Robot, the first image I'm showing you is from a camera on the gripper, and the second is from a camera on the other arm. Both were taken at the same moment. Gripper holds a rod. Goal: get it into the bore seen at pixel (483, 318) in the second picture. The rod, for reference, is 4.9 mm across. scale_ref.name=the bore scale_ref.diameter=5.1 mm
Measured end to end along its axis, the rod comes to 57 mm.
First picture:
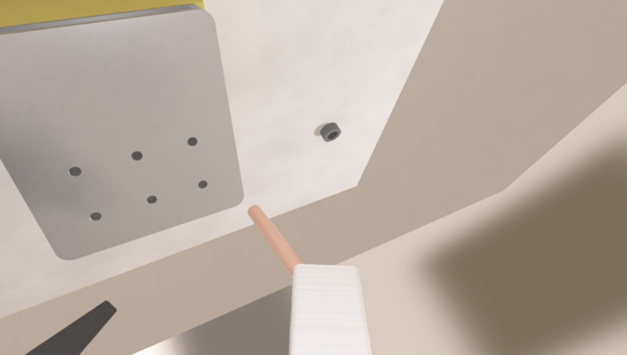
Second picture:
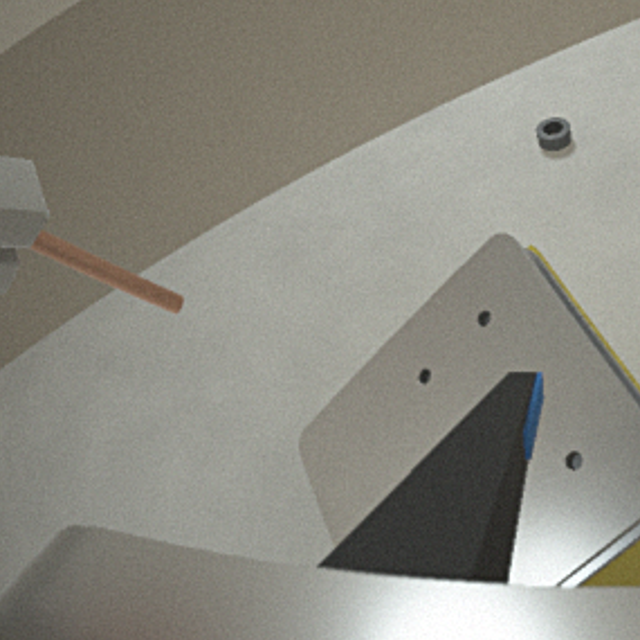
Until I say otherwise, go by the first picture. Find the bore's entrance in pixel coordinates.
(202, 184)
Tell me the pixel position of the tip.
(253, 210)
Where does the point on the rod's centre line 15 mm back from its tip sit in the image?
(271, 234)
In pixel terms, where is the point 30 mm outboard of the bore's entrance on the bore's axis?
(218, 214)
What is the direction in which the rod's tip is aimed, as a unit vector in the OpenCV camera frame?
[-0.50, -0.47, 0.73]
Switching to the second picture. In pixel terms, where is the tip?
(179, 305)
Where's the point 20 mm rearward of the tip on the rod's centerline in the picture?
(110, 274)
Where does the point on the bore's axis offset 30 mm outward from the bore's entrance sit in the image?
(419, 284)
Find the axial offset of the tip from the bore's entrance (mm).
82 mm
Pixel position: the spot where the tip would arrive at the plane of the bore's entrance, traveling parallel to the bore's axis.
(397, 387)
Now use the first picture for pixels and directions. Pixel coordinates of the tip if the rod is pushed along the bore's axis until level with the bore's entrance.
(196, 120)
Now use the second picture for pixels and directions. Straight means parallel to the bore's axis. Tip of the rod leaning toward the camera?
Yes
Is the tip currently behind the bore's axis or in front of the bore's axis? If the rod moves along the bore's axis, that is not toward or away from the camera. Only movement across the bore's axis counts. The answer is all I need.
behind
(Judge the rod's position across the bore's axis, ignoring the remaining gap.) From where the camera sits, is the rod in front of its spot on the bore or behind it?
behind
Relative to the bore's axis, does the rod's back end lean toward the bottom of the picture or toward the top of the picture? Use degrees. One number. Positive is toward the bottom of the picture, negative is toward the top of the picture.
0
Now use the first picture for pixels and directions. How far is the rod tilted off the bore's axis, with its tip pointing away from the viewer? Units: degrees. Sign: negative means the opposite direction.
0
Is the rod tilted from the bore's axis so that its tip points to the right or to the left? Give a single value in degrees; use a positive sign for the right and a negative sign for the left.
-2
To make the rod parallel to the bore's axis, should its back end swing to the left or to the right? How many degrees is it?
left, 2°
